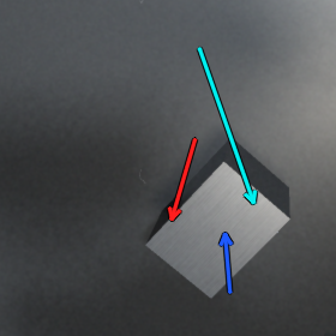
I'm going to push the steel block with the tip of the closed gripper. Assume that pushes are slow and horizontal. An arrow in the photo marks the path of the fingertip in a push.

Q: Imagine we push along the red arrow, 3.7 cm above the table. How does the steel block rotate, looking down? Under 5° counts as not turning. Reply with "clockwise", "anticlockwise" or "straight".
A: anticlockwise
